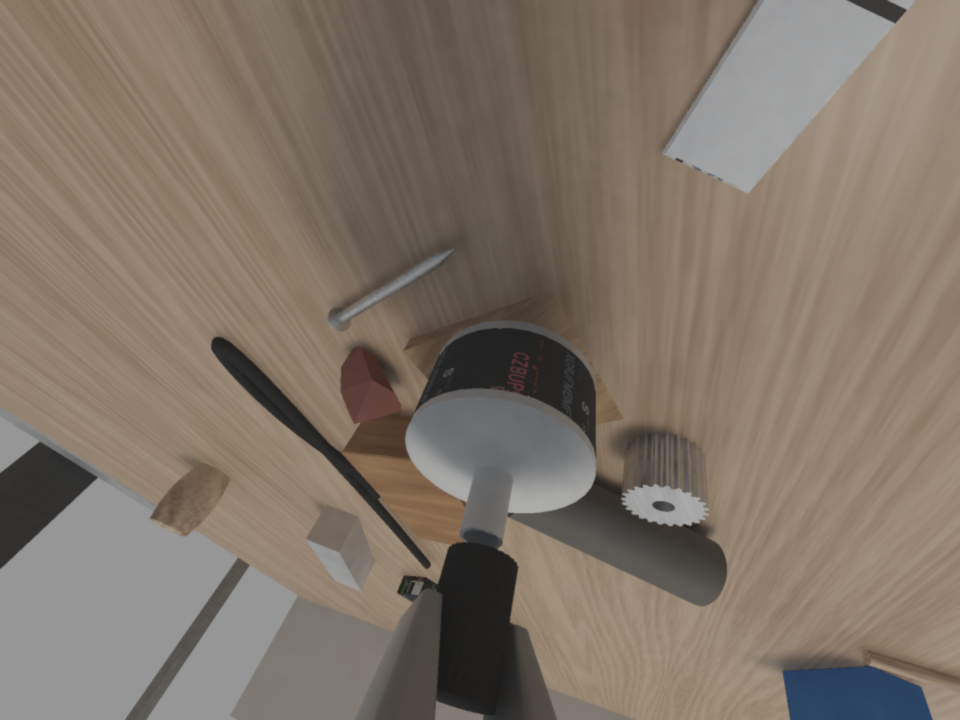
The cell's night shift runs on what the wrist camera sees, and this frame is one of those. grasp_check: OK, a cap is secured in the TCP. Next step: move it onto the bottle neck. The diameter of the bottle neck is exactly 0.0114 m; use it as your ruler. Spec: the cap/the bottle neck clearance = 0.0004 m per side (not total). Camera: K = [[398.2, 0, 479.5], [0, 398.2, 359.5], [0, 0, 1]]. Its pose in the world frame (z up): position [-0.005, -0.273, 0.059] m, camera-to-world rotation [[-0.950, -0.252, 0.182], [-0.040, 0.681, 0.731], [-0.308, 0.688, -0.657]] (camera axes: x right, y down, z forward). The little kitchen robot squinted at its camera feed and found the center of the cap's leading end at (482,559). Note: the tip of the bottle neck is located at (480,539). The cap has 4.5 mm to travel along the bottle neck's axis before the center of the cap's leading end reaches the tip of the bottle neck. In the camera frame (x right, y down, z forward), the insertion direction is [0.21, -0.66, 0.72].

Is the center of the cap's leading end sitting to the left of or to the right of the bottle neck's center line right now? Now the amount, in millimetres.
Right, 1.5 mm
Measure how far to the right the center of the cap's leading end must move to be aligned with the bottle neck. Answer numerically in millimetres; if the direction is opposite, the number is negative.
-1.5
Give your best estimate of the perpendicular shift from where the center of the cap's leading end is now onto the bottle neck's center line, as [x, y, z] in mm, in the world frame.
[1.5, -0.4, 0.1]
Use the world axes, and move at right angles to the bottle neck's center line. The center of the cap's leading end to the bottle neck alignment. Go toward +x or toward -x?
+x
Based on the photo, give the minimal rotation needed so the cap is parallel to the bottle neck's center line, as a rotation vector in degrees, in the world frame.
[0, -1, 0]
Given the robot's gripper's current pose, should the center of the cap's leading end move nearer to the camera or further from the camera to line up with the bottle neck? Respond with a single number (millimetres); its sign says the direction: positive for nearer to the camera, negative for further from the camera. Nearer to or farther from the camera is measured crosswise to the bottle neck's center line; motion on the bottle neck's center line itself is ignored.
0.4
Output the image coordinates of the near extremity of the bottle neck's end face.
(482,529)
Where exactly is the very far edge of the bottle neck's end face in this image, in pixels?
(478,548)
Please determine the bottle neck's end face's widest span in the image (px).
45 px
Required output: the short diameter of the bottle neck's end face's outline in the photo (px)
19 px
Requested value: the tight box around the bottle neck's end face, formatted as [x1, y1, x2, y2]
[458, 528, 502, 549]
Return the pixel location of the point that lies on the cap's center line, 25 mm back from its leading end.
(454,685)
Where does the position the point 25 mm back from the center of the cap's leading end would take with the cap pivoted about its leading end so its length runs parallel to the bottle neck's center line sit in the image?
(457,685)
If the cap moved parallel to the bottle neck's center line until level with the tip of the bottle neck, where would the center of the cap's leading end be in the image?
(486,541)
